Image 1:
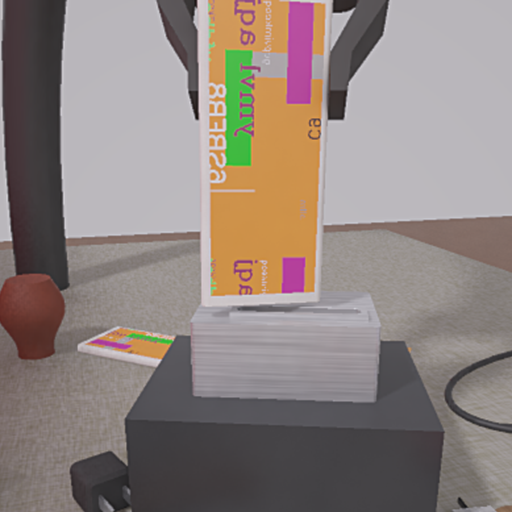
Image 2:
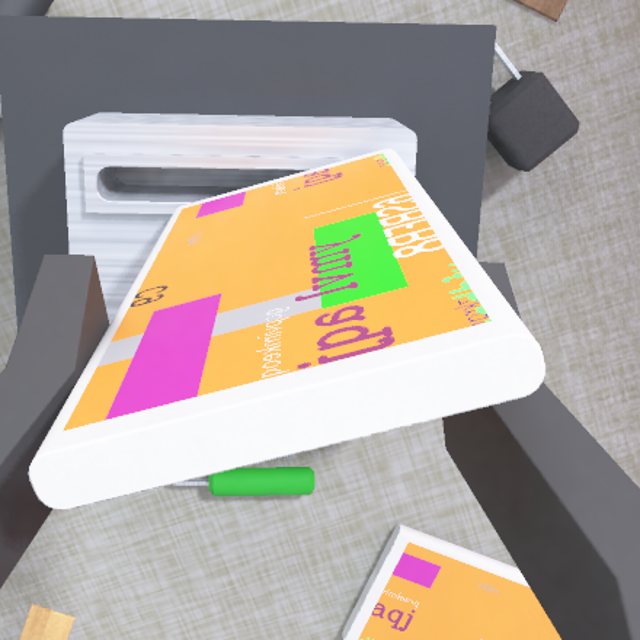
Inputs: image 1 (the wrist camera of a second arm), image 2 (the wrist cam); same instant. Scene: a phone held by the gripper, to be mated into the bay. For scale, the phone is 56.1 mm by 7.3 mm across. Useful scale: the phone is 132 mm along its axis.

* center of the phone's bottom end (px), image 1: (261, 302)
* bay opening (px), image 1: (298, 309)
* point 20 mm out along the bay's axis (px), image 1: (299, 267)
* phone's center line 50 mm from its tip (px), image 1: (263, 193)
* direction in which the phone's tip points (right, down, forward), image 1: [-0.01, 0.96, 0.27]
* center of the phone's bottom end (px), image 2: (285, 192)
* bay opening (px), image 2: (214, 186)
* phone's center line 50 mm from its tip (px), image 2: (284, 241)
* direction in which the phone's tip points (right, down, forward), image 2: [0.01, -0.34, 0.94]
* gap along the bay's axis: 2.7 mm
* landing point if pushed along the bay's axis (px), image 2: (285, 190)
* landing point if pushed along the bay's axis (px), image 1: (261, 308)
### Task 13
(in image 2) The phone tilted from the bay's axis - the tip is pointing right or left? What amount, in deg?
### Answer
right, 1 degree
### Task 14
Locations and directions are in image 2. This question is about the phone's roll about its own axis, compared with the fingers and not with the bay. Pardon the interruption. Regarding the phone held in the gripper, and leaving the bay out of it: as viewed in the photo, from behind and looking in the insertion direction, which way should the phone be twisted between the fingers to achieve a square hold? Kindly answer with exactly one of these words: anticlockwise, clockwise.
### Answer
clockwise
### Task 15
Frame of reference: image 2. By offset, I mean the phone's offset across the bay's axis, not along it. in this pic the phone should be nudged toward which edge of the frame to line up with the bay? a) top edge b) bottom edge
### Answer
a
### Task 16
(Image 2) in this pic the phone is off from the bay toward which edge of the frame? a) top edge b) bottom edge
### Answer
b
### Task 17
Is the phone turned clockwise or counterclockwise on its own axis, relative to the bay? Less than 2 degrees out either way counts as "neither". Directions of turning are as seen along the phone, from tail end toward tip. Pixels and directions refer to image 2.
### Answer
counterclockwise
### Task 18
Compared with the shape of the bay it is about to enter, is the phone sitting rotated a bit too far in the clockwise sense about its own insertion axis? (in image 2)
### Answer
No
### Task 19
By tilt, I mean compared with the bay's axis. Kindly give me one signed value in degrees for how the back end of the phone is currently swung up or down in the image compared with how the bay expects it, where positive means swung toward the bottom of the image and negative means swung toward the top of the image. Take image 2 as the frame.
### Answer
+2°
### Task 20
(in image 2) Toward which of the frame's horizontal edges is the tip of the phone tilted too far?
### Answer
Toward the top edge
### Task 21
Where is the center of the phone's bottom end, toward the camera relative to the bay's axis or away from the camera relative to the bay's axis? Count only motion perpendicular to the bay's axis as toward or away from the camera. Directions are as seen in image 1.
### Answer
away
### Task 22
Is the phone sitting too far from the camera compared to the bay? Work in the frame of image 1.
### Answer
Yes
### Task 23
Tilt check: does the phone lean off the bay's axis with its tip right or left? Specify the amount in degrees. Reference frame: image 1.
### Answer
left, 1 degree
